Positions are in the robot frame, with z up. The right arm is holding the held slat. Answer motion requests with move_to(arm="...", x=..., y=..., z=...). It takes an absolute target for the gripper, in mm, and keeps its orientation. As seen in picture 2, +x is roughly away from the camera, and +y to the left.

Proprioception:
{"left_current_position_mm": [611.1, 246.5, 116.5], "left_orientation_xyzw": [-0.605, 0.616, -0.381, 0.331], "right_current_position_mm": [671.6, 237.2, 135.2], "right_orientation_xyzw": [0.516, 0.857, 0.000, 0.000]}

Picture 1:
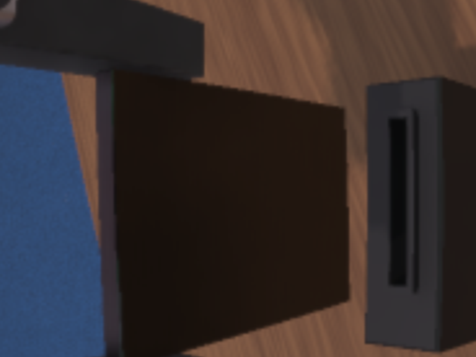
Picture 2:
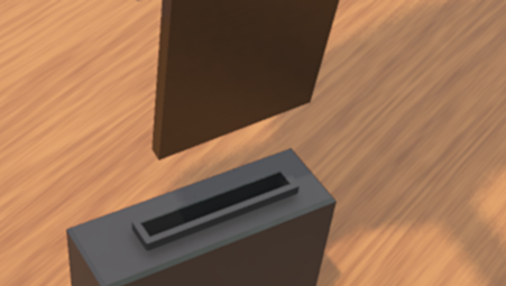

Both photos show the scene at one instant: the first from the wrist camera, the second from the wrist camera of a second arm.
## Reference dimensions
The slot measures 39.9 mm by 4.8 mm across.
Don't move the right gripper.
move_to(arm="right", x=671.6, y=237.2, z=135.2)
